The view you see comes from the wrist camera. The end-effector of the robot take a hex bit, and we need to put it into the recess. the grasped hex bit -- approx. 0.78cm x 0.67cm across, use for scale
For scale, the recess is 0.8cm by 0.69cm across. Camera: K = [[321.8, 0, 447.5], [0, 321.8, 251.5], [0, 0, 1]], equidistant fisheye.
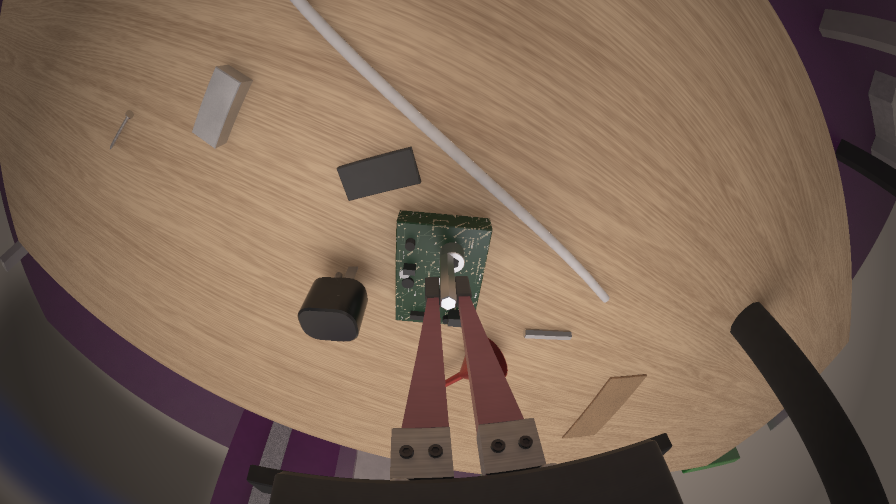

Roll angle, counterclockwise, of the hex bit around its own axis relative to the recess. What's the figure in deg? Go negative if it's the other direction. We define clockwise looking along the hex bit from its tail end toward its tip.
0

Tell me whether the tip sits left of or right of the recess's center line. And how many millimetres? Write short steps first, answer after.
Tip at (446, 258), recess at (452, 263)
Gap along the axis ≈ 0.4 mm
Pushed straight in, it lands at (446, 258)
Its miss has a component of 5.7 px left
Scale that way ≈ 1.88 px/mm
Offset = 5.7 / 1.88 = 3.0 mm
Answer: Left, 3.0 mm

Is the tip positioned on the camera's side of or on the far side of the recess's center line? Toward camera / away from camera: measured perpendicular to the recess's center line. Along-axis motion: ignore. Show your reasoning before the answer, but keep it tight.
Tip at (446, 258), recess at (452, 263)
Gap along the axis ≈ 0.4 mm
Pushed straight in, it lands at (446, 258)
Its miss has a component of 4.8 px towards the camera
Scale that way ≈ 1.55 px/mm
Offset = 4.8 / 1.55 = 3.1 mm
Answer: Camera's side

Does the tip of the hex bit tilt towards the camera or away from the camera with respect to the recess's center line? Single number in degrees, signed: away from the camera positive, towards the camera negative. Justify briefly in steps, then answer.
Tip at (446, 258)
30 mm back along its center line: (447, 290)
If it were straight, that would be at (446, 296)
The difference has a component of 4.9 px towards the camera
At about 1.69 px/mm, that's 4.9 / 1.69 = 2.9 mm
Its tail end leans asin(2.9 / 30) = 6° that way, so its tip points away from the camera
Answer: 6
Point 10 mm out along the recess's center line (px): (452, 274)
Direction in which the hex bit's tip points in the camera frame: [-0.02, -0.46, 0.89]
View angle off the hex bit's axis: 29°
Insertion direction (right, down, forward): [0.00, -0.54, 0.84]
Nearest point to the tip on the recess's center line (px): (452, 263)
